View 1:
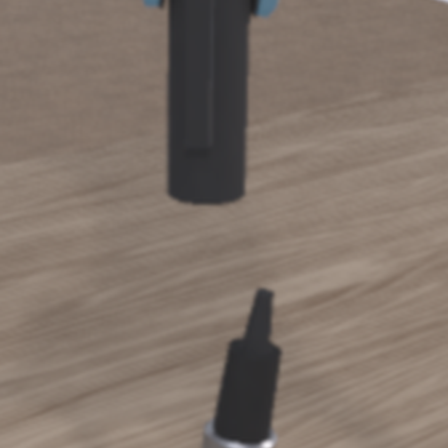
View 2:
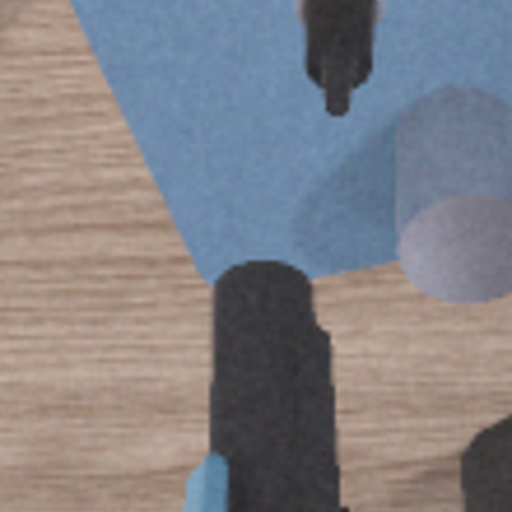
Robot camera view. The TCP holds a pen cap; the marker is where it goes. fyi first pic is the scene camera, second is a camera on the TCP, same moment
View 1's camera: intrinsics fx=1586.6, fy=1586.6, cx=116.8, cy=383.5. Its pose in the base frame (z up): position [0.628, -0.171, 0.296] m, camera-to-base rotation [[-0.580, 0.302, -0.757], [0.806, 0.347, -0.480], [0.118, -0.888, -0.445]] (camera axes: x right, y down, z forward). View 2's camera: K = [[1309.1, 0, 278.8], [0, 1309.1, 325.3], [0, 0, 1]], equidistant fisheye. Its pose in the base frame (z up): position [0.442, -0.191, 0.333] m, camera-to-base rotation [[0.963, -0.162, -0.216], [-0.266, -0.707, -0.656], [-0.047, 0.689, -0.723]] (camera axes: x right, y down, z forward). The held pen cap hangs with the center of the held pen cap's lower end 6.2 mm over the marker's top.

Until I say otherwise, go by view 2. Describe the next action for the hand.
Swing the pen cap's tail end 4° to the left and 7° toward the viewer, pivoting on its leading end. Move the pen cap 8 mm to the right and 26 mm toward the viewer. Then guide it straight on.
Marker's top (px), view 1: [265, 292]
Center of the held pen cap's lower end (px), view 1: [206, 194]
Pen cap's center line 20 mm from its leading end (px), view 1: [207, 79]
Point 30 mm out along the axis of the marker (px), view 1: [296, 110]
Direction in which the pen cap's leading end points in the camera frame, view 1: [0.01, 0.92, 0.40]
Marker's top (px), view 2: [337, 107]
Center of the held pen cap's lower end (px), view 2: [263, 292]
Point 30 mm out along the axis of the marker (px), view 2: [334, 265]
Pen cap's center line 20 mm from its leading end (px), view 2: [265, 415]
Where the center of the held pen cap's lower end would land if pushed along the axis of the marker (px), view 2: [265, 262]
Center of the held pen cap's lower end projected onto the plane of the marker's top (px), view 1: [201, 227]
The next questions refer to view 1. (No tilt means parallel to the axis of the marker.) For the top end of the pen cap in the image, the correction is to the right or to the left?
right
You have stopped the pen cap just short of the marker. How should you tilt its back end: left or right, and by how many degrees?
Right, 7°
